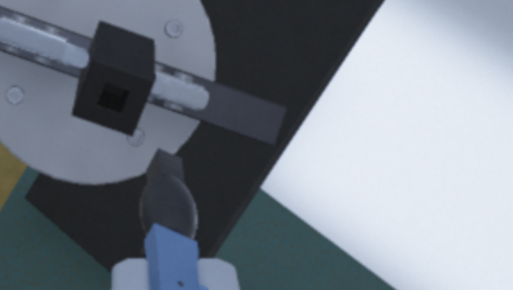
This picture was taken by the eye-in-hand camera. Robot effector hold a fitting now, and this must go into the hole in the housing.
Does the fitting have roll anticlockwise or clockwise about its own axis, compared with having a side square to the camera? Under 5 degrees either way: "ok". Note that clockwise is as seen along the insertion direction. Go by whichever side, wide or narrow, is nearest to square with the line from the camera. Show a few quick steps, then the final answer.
Across its tip, its midline runs from [152, 157] to [175, 168]
Square to the camera, that would run from [150, 164] to [176, 161]
So it's rolled about 32° clockwise
So: Clockwise
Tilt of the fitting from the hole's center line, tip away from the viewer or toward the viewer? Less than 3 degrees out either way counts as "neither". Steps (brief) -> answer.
Tip at [163, 163]
30 mm back along its center line: [173, 271]
If it were straight, that would be at [168, 272]
The difference has a component of 1.9 px toward the viewer
At about 7.1 px/mm, that's 1.9 / 7.1 = 0.3 mm
Its rear end leans asin(0.3 / 30) = 1° that way, so its tip points away from the viewer
So: neither
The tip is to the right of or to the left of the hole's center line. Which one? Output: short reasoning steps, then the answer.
Tip at [163, 163], hole at [113, 98]
Gap along the axis ≈ 16.6 mm
Pushed straight in, it lands at [161, 120]
Its miss has a component of 49.4 px to the right
Scale that way ≈ 5.79 px/mm
Offset = 49.4 / 5.79 = 8.5 mm
So: Right
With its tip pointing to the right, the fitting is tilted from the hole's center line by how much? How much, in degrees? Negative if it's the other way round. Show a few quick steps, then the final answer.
Tip at [163, 163]
30 mm back along its center line: [173, 271]
If it were straight, that would be at [168, 272]
The difference has a component of 5.0 px to the right
At about 8.19 px/mm, that's 5.0 / 8.19 = 0.6 mm
Its rear end leans asin(0.6 / 30) = 1° that way, so its tip points to the left
So: -1
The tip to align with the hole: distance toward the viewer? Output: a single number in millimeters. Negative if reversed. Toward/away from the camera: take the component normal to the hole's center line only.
3.8
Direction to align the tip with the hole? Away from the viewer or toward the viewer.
Toward
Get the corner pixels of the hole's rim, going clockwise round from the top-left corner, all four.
[105, 83], [129, 91], [120, 113], [96, 105]
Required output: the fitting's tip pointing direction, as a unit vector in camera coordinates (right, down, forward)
[0.01, -0.31, 0.95]
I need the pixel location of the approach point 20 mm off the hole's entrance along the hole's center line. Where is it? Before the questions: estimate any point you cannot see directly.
[108, 148]
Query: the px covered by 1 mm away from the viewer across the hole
5.4
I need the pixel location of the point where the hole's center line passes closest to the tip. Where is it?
[109, 139]
